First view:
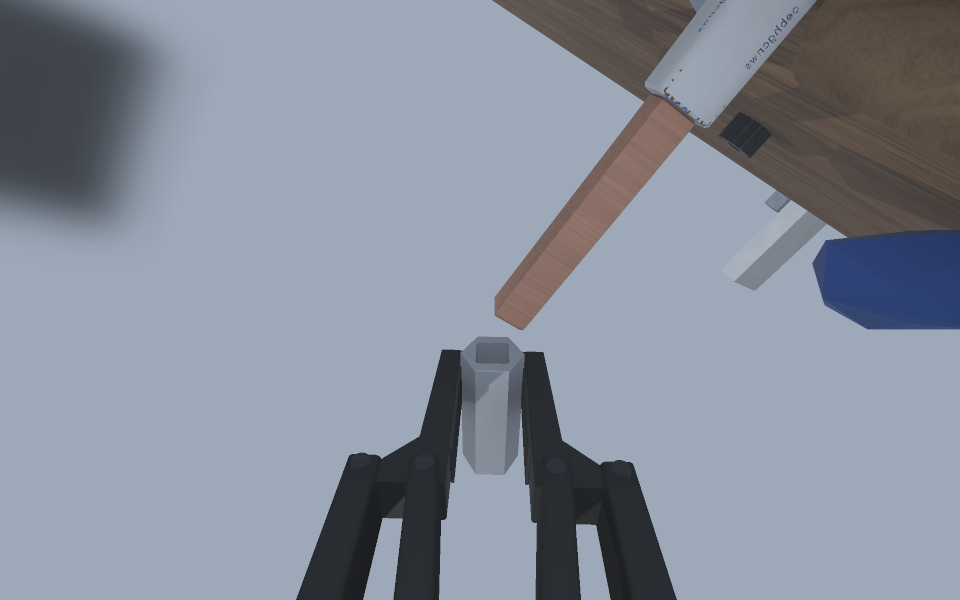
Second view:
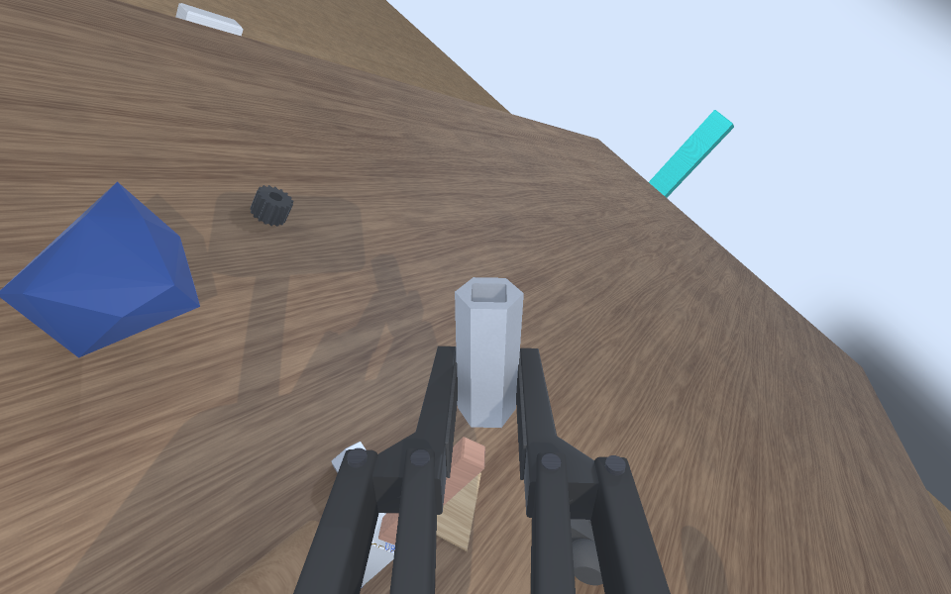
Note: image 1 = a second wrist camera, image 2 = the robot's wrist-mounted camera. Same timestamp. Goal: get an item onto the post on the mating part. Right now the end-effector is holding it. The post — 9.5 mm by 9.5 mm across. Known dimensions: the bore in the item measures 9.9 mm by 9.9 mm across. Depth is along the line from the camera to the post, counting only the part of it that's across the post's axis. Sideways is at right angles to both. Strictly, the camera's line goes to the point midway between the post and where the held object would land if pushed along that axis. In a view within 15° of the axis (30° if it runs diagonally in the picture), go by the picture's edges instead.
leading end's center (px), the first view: x=492, y=352
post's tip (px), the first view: x=507, y=315
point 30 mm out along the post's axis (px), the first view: x=450, y=386
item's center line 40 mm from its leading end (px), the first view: x=490, y=444
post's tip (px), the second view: x=474, y=451
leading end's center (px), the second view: x=486, y=408
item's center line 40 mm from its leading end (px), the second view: x=488, y=307
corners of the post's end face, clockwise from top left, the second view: x=465, y=437, x=484, y=446, x=484, y=466, x=463, y=457
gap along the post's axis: 15.7 mm
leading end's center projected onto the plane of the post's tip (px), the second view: x=461, y=433
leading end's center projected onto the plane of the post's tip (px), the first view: x=523, y=315
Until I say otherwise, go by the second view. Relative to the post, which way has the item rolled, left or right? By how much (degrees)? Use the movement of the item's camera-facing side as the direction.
0.0°
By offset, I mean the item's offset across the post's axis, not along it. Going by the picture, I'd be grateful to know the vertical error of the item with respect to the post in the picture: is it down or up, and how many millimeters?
Up, 7.3 mm
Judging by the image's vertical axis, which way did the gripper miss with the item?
Up
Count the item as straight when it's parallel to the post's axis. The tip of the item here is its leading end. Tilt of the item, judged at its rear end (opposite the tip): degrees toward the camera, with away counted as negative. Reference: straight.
16.6°
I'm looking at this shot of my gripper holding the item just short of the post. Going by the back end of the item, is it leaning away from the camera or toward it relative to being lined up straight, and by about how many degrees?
Toward the camera, 16.6°
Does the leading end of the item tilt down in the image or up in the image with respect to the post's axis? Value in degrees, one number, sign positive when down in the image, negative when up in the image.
28.8
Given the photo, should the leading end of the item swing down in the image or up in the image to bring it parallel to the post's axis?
up
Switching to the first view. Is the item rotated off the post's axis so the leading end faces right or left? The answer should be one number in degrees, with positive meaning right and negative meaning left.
-29.2
